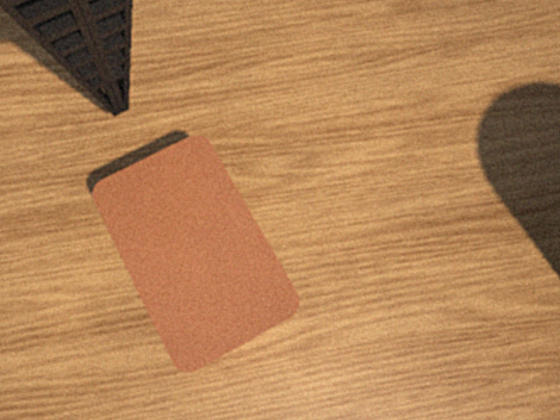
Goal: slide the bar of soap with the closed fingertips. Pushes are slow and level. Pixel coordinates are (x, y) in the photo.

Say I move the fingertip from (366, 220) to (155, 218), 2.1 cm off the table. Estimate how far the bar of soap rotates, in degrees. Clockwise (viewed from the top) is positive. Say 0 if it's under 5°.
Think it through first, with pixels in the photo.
In the photo, it goes mostly left.
The center of mass is at (193, 250).
The push's line passes above the center of mass.
Pushing left, above the center of mass, turns it counterclockwise.
Answer: -28
